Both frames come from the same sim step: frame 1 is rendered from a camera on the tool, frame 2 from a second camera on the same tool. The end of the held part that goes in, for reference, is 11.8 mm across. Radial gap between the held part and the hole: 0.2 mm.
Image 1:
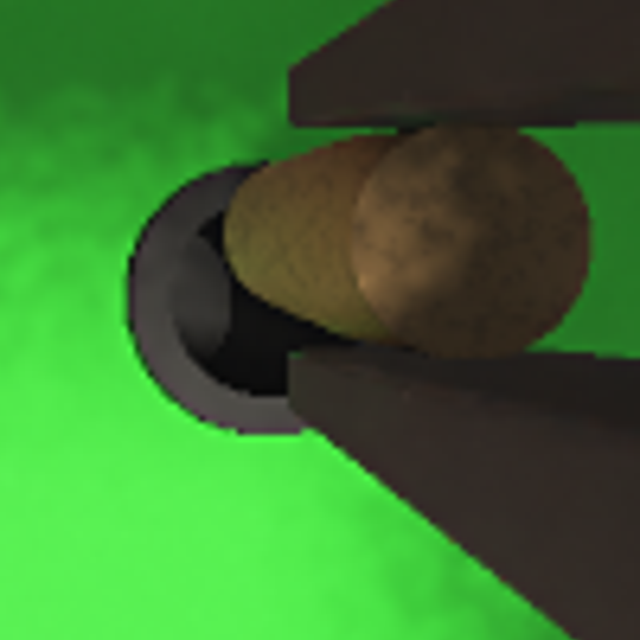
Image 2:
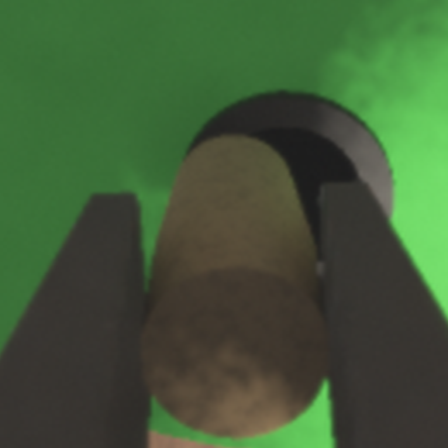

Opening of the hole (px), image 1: [268, 298]
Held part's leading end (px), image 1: [299, 233]
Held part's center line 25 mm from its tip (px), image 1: [458, 240]
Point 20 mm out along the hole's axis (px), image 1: [386, 296]
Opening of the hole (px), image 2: [285, 198]
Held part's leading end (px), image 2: [233, 190]
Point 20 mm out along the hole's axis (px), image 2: [281, 315]
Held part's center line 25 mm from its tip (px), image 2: [235, 341]
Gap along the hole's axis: 1 mm
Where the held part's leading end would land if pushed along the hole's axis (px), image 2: [234, 183]
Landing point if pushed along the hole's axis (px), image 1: [291, 234]
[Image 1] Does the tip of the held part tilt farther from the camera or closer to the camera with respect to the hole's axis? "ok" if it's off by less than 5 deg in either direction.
ok
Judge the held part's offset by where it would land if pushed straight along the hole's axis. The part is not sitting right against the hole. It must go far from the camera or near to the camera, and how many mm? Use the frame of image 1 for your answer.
Near to the camera, by 2 mm.
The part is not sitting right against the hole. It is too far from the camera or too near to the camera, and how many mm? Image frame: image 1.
Too far from the camera, by 2 mm.
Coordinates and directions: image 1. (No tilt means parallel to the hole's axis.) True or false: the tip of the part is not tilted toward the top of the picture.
False
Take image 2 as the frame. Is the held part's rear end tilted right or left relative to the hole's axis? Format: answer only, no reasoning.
Right
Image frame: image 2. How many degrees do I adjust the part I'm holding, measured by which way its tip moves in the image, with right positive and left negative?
3°
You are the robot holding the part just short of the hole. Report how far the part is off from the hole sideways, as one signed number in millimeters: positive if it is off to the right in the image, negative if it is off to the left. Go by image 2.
-4 mm
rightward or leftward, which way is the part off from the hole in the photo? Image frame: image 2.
leftward
